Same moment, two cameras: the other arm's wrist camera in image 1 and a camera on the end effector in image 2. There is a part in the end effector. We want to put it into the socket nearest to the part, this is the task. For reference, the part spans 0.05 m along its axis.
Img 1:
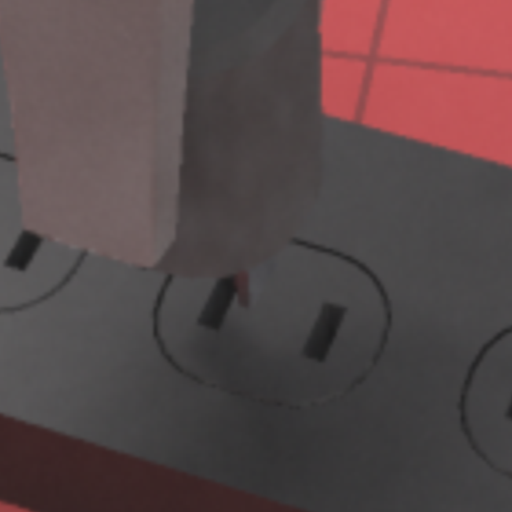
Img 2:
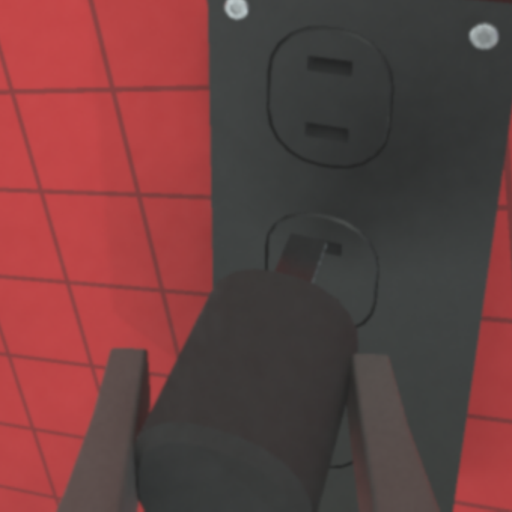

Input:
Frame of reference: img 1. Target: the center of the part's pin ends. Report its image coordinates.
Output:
x=205, y=268
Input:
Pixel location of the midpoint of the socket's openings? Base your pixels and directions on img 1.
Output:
x=271, y=315
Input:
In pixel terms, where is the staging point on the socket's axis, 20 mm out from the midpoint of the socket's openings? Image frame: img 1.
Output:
x=257, y=213
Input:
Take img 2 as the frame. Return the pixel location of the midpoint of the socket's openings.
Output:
x=319, y=273
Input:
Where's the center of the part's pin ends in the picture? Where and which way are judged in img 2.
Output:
x=305, y=267
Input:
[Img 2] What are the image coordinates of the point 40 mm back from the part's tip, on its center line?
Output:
x=237, y=448
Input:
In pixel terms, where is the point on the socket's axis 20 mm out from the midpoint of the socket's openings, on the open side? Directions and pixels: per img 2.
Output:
x=291, y=345
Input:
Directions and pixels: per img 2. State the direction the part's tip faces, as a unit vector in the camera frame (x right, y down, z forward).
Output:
[0.36, -0.43, 0.83]
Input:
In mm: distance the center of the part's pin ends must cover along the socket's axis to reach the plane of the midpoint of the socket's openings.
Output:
7.6 mm
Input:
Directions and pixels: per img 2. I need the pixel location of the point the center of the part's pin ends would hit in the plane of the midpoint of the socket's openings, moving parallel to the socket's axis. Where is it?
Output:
x=316, y=242
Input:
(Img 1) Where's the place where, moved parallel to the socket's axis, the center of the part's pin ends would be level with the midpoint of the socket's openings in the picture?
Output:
x=212, y=305
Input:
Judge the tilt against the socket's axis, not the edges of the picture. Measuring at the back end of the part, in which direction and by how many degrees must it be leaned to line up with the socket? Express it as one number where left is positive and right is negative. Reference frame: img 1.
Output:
+2°
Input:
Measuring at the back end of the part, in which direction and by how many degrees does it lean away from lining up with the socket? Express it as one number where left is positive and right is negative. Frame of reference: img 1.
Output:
-2°
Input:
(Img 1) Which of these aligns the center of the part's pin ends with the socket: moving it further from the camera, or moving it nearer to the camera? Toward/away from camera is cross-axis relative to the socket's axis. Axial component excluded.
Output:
Nearer
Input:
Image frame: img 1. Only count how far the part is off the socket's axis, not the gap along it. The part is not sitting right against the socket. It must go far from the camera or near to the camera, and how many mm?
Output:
Near to the camera, by 2.7 mm.
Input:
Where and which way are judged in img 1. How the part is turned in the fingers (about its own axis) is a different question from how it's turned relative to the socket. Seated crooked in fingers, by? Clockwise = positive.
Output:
+3°
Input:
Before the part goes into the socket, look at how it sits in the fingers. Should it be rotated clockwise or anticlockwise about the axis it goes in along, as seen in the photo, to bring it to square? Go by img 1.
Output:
It should be rotated anticlockwise.
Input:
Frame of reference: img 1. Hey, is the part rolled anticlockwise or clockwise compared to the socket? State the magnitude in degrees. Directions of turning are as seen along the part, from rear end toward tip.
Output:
Clockwise, 3 degrees
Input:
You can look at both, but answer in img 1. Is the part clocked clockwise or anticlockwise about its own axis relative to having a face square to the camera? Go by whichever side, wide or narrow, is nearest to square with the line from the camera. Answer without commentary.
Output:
Clockwise
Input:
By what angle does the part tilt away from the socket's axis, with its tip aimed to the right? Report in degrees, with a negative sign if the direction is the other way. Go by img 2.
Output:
-1
